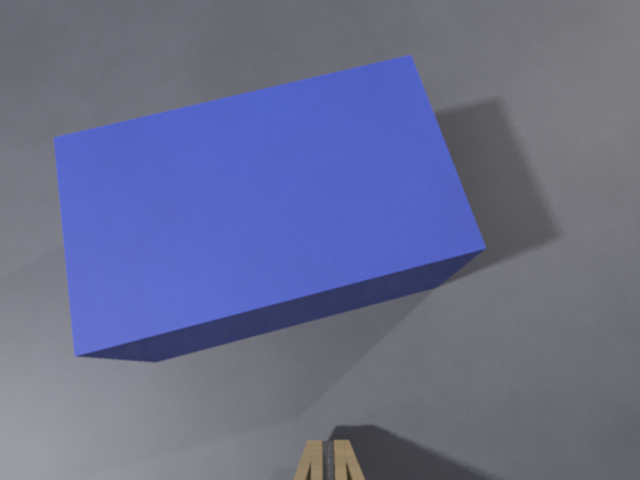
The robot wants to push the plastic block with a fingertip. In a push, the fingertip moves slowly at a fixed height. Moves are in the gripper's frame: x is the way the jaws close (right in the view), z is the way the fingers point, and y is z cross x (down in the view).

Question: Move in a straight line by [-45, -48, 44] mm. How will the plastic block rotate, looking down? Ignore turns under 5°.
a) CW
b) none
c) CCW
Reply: a
